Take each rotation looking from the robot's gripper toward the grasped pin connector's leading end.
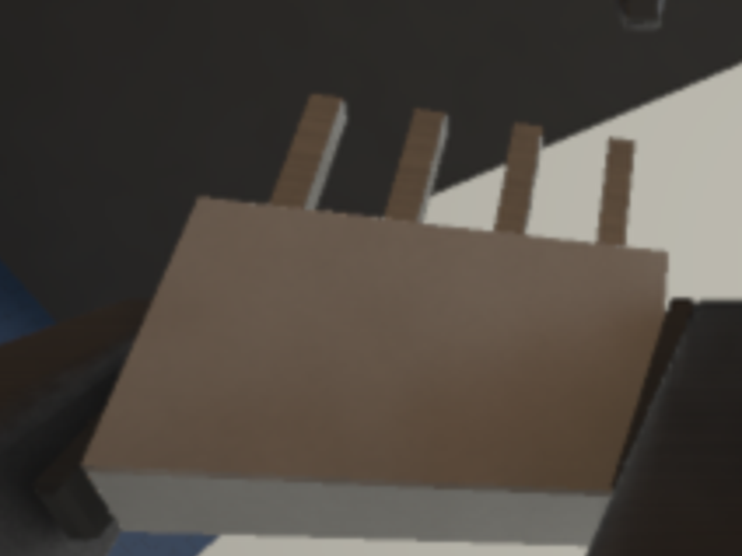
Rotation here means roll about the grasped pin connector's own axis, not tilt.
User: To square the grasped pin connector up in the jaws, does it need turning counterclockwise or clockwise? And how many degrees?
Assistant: counterclockwise, 17°
